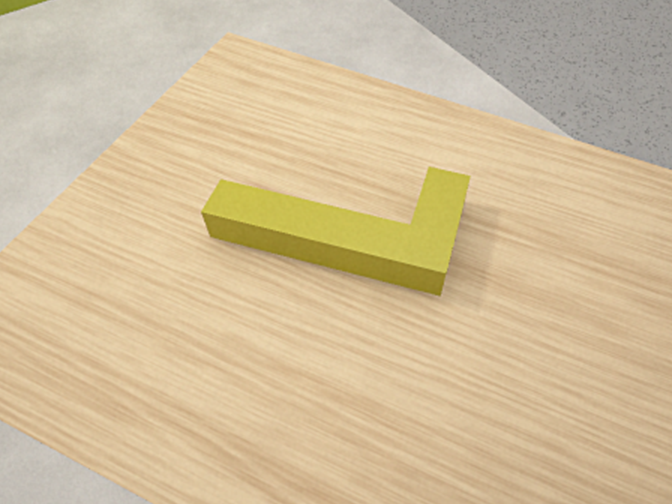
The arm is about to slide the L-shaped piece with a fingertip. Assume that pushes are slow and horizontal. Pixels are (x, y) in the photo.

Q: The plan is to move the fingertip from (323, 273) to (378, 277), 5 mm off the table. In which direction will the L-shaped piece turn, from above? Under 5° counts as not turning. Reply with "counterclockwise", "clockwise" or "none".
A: none
